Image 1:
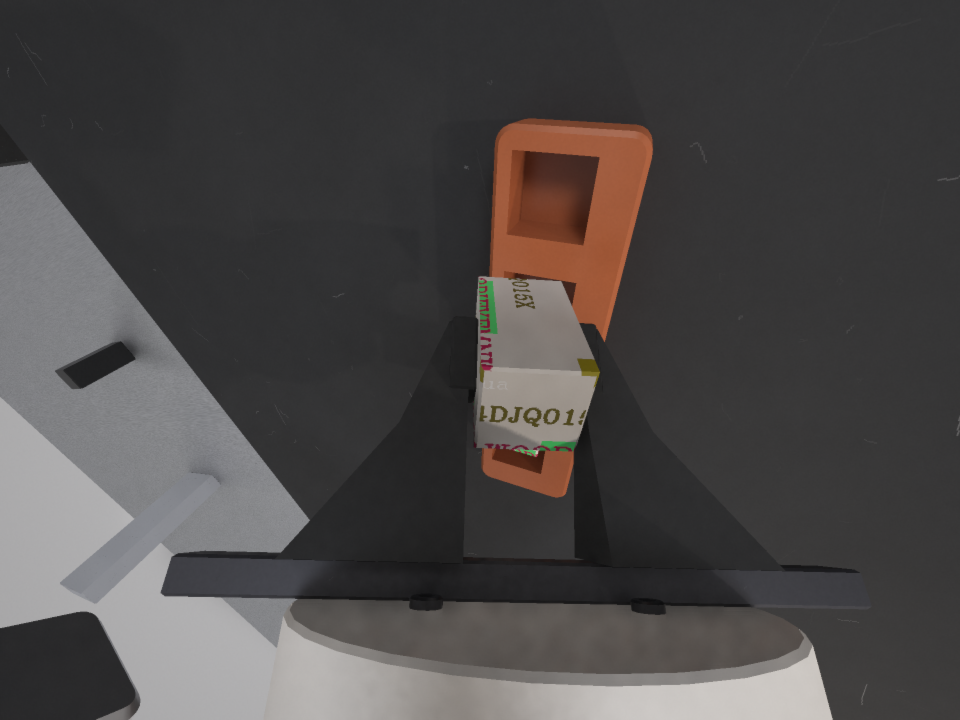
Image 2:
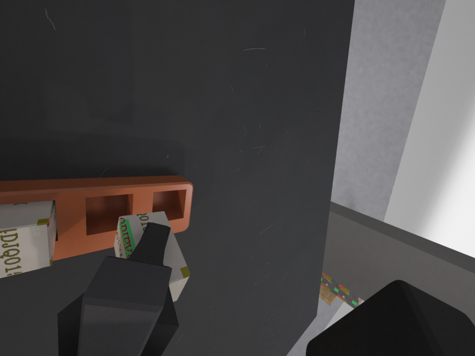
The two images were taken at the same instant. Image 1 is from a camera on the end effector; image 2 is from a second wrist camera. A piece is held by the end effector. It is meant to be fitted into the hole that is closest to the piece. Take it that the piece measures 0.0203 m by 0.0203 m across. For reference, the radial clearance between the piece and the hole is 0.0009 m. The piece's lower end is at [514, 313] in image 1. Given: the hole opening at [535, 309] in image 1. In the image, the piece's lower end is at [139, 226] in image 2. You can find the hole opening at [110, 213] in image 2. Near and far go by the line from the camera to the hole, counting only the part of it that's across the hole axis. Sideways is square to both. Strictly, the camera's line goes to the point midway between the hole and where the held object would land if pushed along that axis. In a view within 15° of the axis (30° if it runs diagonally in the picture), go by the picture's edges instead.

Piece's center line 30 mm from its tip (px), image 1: [528, 389]
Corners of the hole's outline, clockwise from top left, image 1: [504, 270], [576, 283], [564, 345], [500, 331]
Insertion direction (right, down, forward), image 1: [0.34, -0.54, 0.77]
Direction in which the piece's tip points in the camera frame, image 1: [-0.01, -0.58, 0.81]
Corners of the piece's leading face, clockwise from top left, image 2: [120, 216], [162, 211], [154, 235], [115, 243]
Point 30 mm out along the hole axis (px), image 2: [120, 242]
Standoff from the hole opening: 21.8 mm
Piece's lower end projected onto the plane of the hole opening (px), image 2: [130, 209]
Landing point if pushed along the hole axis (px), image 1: [534, 280]

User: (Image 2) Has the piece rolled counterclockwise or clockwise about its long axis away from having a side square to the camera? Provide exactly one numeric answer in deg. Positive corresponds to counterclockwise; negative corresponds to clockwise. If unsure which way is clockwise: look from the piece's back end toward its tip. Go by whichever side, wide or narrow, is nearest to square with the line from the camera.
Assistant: -18.3

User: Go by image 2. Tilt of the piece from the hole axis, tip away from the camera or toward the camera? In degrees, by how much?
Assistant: Toward, 19.7°

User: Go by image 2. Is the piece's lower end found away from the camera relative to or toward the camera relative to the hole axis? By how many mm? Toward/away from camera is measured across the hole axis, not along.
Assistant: Away, 1.7 mm

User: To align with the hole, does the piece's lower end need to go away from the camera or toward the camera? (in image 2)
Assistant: Toward

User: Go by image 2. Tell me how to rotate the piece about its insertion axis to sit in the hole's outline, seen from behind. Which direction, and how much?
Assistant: Counterclockwise, 2.7 degrees

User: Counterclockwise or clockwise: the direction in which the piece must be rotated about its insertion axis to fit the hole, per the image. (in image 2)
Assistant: counterclockwise
